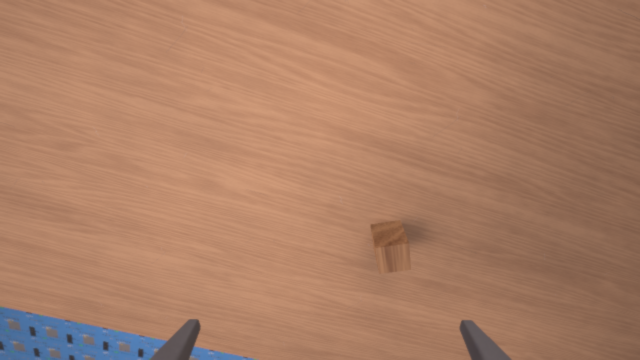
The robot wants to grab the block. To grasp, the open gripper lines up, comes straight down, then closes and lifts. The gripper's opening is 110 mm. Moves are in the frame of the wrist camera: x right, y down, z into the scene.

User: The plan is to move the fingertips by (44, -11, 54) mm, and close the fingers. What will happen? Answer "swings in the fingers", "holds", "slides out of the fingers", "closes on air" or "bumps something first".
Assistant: closes on air
